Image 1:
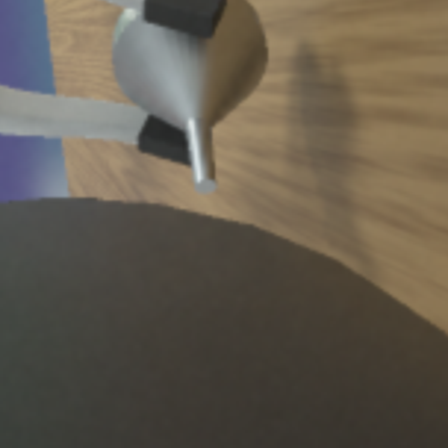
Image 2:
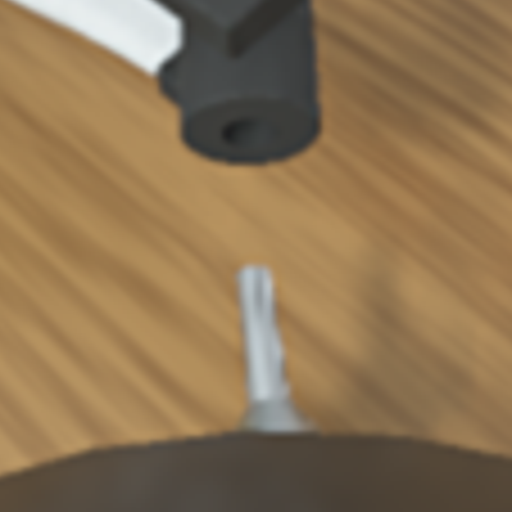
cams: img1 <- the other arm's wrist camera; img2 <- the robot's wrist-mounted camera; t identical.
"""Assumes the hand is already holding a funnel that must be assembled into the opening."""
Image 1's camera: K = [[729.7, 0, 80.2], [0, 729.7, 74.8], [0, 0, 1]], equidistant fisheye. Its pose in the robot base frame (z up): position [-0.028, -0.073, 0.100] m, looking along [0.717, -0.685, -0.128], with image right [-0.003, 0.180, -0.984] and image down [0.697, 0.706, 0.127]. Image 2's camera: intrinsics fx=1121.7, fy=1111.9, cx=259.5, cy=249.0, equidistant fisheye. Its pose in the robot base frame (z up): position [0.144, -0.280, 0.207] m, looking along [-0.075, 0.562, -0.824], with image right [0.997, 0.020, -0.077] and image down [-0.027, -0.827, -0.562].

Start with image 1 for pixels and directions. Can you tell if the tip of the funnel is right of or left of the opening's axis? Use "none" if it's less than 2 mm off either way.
right
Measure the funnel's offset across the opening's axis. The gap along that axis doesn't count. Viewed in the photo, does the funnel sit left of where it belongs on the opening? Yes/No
No
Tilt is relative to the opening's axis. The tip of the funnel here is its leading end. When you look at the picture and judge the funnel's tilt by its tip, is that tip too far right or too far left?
The tip is too far left.
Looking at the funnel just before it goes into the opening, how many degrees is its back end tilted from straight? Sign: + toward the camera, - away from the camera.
-5°
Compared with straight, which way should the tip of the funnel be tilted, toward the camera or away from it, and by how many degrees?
Away from the camera, 5°
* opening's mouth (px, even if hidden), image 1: (83, 220)
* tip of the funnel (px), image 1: (205, 186)
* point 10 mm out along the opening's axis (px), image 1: (83, 190)
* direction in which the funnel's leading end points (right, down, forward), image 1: [-0.04, 0.63, -0.78]
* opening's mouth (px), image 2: (250, 133)
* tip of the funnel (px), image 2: (253, 272)
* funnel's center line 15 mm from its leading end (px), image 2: (263, 356)
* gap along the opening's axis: 8.7 mm
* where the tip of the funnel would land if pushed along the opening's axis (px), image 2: (251, 226)
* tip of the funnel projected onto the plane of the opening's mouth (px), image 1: (209, 213)
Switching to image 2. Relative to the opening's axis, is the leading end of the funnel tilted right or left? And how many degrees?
5 deg left
